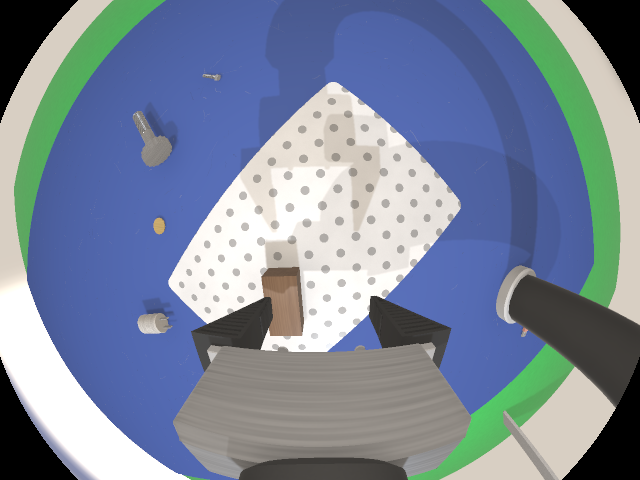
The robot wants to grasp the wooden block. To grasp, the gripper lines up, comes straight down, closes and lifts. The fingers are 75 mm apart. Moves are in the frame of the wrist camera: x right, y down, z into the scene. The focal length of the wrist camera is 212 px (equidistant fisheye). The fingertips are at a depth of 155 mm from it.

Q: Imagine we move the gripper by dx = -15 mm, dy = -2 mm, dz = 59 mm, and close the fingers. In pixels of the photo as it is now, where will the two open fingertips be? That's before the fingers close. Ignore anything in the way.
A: [270, 287] and [342, 287]

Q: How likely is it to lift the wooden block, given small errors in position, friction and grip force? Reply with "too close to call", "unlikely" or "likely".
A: too close to call

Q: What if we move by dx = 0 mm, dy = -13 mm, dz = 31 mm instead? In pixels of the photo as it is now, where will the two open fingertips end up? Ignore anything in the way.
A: [279, 283] and [362, 282]

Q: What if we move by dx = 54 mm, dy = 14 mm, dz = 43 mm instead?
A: [337, 308] and [409, 303]

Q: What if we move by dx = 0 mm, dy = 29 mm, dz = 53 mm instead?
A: [284, 318] and [356, 317]

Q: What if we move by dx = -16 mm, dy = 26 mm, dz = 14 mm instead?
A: [259, 328] and [345, 329]

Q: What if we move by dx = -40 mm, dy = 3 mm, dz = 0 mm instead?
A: [225, 307] and [317, 311]

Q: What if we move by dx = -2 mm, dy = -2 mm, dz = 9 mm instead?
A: [272, 301] and [365, 300]

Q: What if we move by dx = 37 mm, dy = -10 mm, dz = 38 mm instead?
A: [320, 285] and [398, 282]

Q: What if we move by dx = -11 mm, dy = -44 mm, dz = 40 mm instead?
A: [269, 248] and [349, 247]
